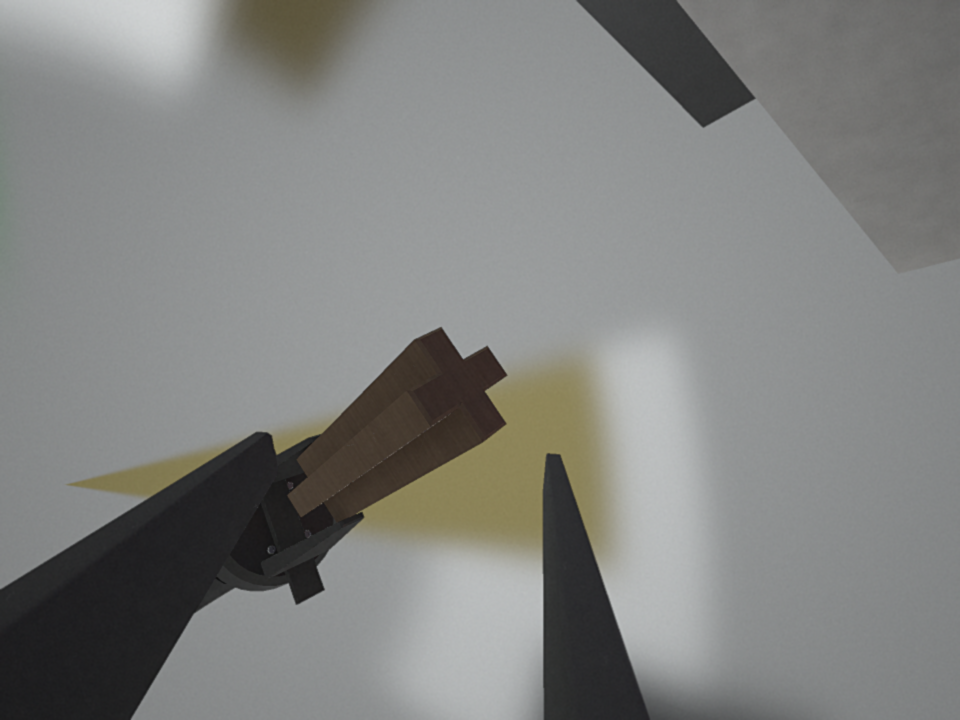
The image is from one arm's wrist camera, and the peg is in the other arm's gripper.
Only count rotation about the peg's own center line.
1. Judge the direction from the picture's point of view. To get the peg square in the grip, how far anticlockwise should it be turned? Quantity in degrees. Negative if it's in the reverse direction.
-12
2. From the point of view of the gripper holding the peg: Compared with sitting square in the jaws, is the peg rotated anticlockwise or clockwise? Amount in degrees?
Clockwise, 12°
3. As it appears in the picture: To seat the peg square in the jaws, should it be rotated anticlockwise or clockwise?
Clockwise
